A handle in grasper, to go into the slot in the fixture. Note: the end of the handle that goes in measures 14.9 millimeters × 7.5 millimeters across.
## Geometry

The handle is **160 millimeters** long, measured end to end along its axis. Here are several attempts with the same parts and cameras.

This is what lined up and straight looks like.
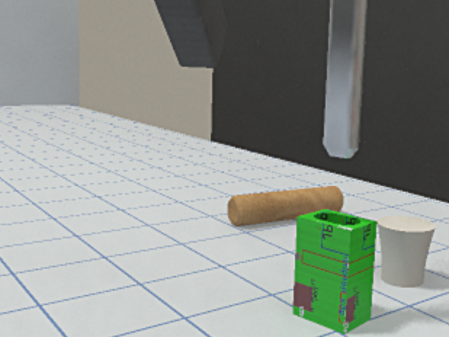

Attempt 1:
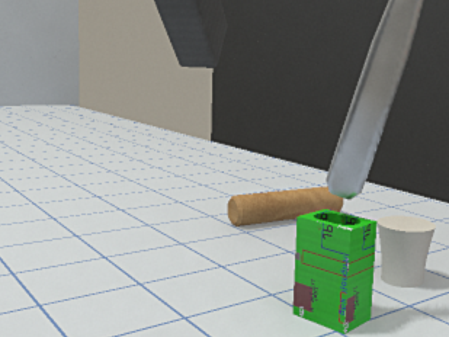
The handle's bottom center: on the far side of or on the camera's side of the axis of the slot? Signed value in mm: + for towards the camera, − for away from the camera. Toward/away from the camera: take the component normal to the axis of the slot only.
-3.4
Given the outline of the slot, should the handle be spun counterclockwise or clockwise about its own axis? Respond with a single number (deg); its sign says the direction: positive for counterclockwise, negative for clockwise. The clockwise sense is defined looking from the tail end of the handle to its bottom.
-28
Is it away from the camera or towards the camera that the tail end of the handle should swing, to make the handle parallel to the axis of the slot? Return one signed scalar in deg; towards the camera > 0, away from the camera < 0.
0
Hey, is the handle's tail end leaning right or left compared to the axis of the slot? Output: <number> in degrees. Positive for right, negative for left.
15
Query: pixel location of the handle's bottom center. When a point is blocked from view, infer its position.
[340, 195]
